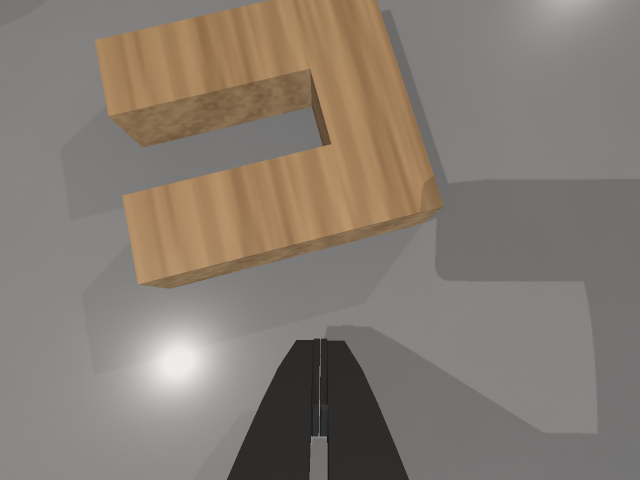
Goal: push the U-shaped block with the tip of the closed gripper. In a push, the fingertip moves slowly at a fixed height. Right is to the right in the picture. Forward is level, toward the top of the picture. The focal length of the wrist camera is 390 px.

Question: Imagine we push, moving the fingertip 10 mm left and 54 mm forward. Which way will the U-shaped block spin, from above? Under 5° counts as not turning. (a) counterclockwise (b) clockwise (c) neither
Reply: c
